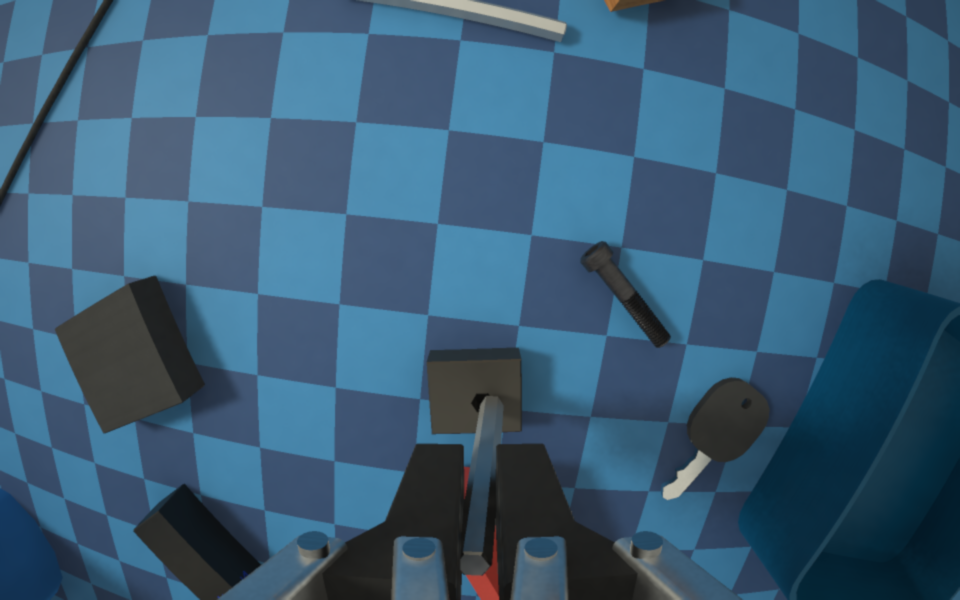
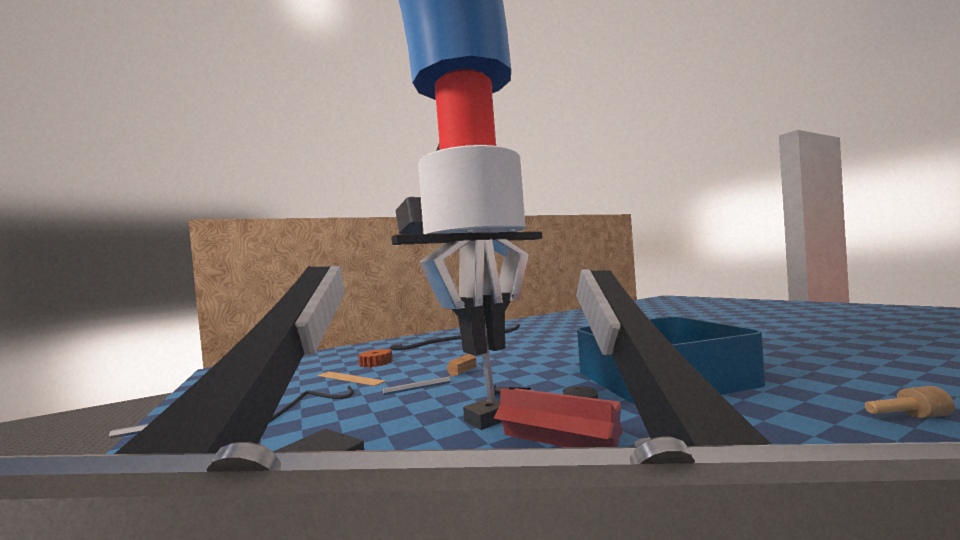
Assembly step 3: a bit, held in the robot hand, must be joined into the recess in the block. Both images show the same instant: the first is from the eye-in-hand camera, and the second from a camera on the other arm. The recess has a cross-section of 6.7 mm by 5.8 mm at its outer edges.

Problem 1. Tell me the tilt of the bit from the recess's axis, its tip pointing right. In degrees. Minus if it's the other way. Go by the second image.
3
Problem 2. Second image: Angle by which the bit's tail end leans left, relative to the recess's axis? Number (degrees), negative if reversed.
3
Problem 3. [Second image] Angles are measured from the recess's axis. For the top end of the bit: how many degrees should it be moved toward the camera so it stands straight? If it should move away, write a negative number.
-3°
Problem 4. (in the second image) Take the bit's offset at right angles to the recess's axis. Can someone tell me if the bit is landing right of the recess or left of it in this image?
It's landing right of it.
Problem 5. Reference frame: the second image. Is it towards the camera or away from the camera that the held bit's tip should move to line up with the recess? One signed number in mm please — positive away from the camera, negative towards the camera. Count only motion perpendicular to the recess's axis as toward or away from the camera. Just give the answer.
-2
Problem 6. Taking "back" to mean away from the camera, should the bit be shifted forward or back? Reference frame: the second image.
forward
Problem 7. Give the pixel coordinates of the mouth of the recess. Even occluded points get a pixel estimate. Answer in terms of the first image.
(482, 402)
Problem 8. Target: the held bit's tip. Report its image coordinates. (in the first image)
(492, 404)
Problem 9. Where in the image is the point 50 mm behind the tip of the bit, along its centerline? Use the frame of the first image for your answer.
(479, 512)
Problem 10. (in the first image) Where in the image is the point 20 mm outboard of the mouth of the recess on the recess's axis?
(483, 434)
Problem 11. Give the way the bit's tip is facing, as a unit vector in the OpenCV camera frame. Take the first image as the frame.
[0.07, -0.23, 0.97]
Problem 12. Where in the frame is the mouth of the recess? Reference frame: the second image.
(489, 404)
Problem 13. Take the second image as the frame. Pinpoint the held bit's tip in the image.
(491, 401)
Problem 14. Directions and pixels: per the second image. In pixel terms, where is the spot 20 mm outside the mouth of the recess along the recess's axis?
(486, 378)
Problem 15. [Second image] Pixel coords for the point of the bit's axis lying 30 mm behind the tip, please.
(486, 362)
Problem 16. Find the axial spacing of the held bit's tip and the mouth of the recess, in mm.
2 mm
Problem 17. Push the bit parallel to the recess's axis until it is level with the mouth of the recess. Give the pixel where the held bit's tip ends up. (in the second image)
(491, 403)
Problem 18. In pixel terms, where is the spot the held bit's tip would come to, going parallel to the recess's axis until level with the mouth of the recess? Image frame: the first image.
(491, 402)
